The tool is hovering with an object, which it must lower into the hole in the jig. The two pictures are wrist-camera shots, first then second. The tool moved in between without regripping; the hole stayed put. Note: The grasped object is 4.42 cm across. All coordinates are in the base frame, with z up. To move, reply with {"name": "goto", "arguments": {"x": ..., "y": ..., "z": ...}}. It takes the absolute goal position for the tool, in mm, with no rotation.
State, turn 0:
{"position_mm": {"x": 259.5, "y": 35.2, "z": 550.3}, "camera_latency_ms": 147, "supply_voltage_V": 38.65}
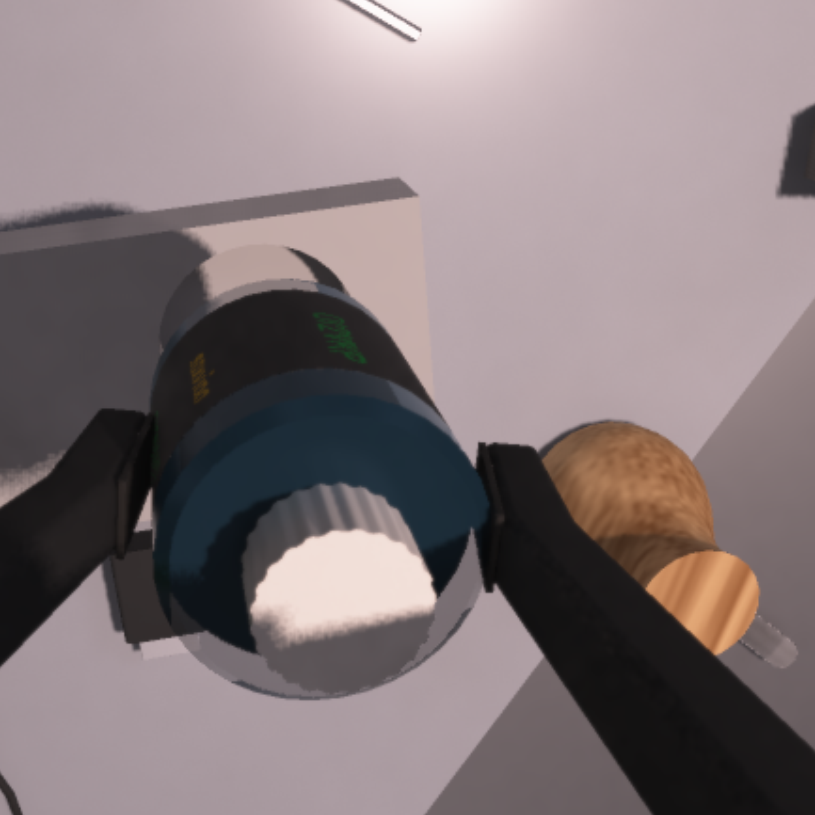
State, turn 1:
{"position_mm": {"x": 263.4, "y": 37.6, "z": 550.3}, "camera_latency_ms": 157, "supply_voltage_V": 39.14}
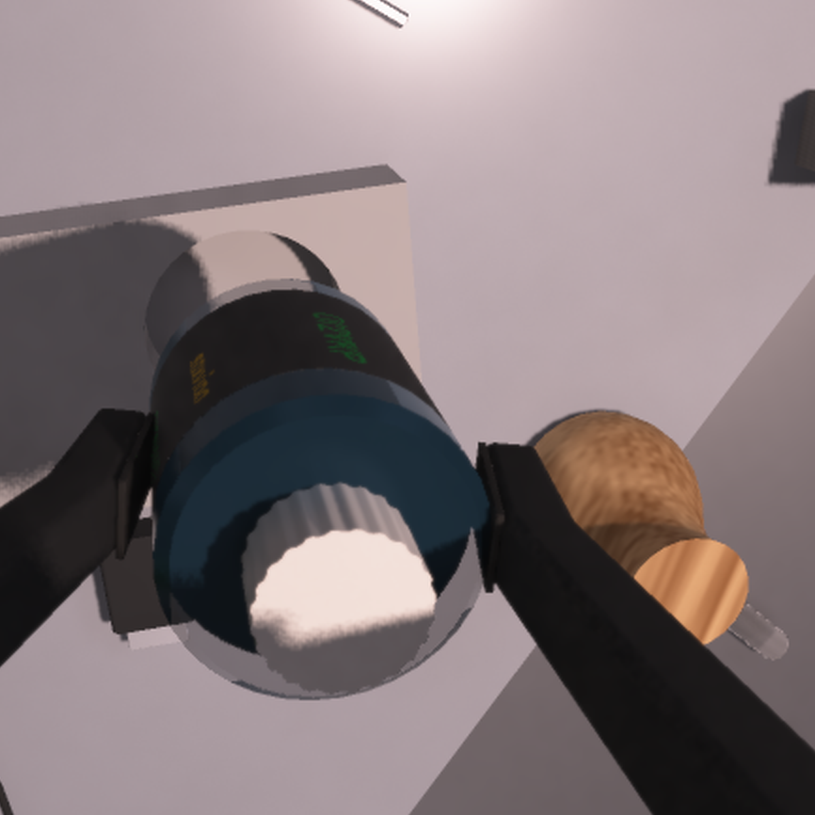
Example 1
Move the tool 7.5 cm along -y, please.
{"name": "goto", "arguments": {"x": 263.4, "y": -37.4, "z": 550.3}}

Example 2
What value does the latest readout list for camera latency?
157 ms

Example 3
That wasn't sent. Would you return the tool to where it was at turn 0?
{"name": "goto", "arguments": {"x": 259.5, "y": 35.2, "z": 550.3}}
